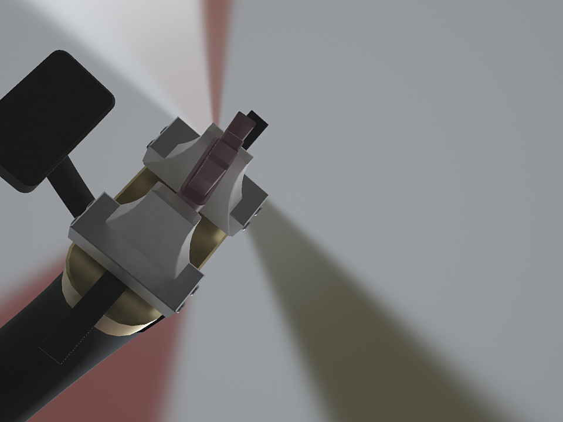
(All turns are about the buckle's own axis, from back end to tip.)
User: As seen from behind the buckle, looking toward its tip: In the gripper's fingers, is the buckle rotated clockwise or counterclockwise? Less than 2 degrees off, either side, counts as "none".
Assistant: clockwise

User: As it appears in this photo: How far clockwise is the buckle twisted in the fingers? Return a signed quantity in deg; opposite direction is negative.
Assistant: -7

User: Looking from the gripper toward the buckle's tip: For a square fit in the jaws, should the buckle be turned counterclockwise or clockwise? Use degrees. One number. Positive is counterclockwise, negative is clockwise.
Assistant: 7

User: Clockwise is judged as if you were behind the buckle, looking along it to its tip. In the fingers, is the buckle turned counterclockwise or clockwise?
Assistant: clockwise
